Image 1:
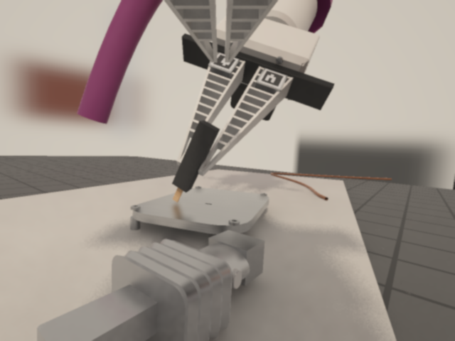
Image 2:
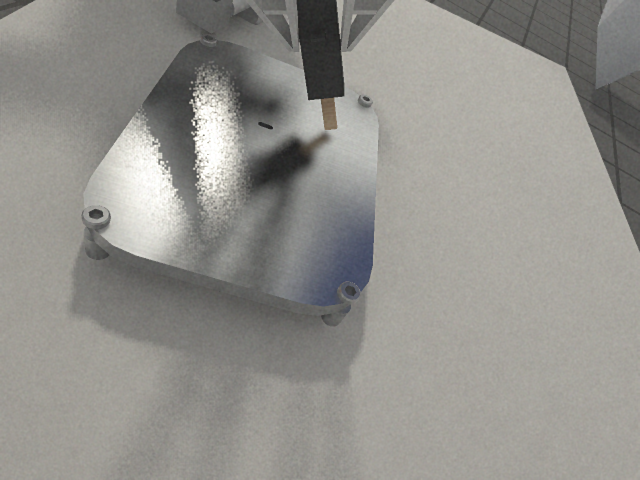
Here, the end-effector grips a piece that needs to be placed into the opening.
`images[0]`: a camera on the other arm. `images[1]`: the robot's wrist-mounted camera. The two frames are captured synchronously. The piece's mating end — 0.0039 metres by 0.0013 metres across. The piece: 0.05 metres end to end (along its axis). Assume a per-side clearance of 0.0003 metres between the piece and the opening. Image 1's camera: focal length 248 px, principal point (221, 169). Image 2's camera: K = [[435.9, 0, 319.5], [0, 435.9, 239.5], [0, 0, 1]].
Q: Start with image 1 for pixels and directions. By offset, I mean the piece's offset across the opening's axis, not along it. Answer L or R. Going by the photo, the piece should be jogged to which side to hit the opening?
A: R
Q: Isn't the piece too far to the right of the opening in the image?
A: No
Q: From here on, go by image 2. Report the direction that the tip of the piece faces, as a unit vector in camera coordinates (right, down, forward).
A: [0.13, 0.77, 0.62]
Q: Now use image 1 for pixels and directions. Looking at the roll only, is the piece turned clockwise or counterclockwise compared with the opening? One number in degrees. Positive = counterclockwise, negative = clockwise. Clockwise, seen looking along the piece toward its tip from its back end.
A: 2.9
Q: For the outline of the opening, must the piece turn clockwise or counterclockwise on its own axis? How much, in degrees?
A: Clockwise, 2.9°
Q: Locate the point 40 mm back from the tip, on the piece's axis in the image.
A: (202, 141)
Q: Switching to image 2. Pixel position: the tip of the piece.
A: (331, 128)
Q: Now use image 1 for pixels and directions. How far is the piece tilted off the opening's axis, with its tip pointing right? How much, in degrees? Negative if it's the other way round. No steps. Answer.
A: -20.4
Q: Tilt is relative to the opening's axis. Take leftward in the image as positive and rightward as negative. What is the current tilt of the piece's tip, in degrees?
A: 20.4°
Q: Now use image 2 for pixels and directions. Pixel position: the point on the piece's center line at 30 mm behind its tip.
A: (317, 16)
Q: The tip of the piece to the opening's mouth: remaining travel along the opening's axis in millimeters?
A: 1.3 mm
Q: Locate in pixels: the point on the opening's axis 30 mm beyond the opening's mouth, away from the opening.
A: (297, 20)
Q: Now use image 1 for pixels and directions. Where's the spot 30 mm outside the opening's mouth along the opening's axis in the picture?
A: (210, 153)
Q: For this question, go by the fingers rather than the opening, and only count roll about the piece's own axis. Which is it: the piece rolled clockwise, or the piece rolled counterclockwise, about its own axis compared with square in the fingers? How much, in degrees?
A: Clockwise, 2.7°
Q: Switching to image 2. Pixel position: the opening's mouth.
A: (265, 125)
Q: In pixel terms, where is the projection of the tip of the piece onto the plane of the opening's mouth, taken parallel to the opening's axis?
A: (329, 132)
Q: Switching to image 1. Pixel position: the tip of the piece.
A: (175, 200)
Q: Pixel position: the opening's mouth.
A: (208, 203)
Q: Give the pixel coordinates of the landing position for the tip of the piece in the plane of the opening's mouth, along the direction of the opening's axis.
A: (175, 202)
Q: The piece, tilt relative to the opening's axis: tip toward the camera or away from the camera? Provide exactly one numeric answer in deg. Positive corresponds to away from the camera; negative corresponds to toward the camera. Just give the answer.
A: 21.1
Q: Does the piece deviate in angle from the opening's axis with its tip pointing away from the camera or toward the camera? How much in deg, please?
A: Away, 21.1°
